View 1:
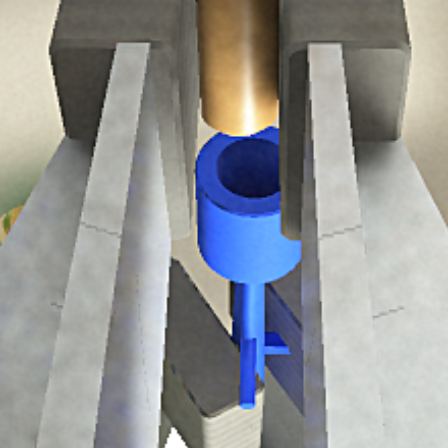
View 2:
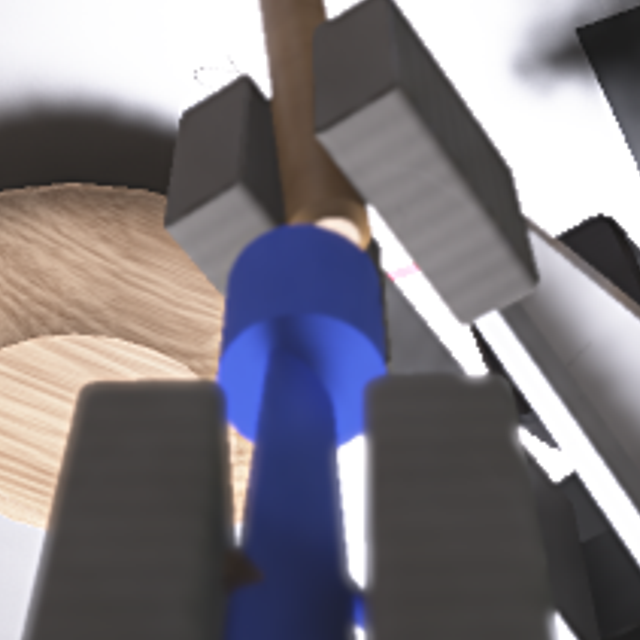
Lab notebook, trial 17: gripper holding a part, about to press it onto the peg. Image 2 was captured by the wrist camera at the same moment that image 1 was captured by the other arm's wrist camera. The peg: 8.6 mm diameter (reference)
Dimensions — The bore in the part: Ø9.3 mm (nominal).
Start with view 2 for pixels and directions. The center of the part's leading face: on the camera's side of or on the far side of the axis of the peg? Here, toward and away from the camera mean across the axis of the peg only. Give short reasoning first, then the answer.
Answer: View 2: leading end at (303, 291), peg at (332, 240)
View 1: leading end at (253, 167), peg at (239, 120)
Let g be the gap along the axis, d the offset away from view 2's camera, and s the offset to the right in view 2
s ≈ -3.5 mm
In view 2 it looks 4.2 mm out along the axis: 0.63 g + 0.77 d + 0.01 s = 4.2
In view 1 it looks 1.6 mm across the axis (right is positive): 0.42 d - 0.91 s = 1.6
Solving: g = 11.3 mm, d = -3.8 mm
Final answer: Camera's side
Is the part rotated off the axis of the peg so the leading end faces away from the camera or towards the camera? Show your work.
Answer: If it were straight, the part would be seen about 41° from end-on
It's seen about 29° from end-on
Its back end leans 41 - 29 = 12° towards the camera, so its leading end points away from the camera
Final answer: Away
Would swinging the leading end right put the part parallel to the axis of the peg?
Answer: No
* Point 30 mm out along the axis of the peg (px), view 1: (243, 298)
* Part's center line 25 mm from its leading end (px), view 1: (250, 270)
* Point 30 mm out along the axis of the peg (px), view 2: (368, 459)
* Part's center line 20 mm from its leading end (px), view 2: (301, 411)
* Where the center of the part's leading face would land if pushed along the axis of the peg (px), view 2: (292, 217)
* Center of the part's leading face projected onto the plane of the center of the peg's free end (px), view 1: (253, 94)
